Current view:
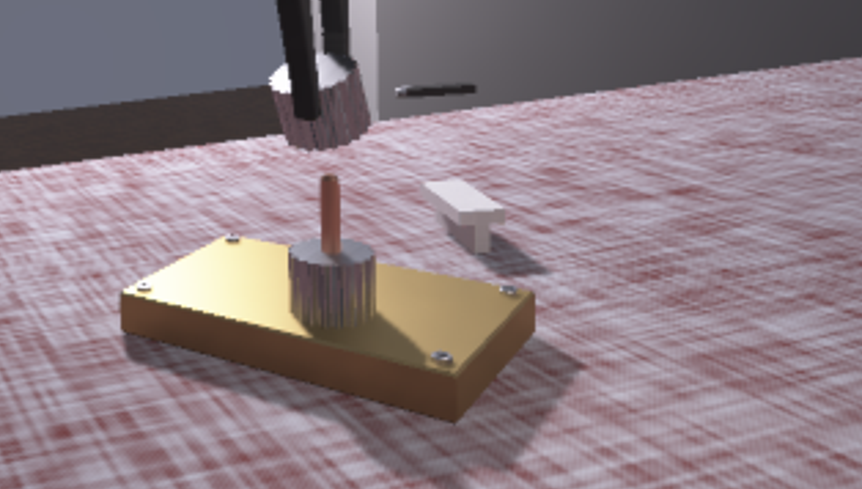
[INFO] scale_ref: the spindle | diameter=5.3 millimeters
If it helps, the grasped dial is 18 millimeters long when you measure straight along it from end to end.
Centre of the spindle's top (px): x=329, y=174
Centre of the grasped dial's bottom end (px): x=327, y=129
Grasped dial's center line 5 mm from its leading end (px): x=323, y=113
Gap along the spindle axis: 12.4 mm
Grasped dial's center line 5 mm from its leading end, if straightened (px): x=327, y=111
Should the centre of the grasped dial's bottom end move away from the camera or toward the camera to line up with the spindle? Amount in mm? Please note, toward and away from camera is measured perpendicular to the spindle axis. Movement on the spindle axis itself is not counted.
Unclear from this view: somewhere between 11.0 mm toward and 1.0 mm away. A closer look or another angle would help.
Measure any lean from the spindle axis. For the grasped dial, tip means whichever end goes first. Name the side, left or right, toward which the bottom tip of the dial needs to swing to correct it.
left
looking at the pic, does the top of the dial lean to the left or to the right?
left
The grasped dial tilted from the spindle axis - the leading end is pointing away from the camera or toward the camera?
Away
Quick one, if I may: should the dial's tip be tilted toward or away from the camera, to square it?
Toward
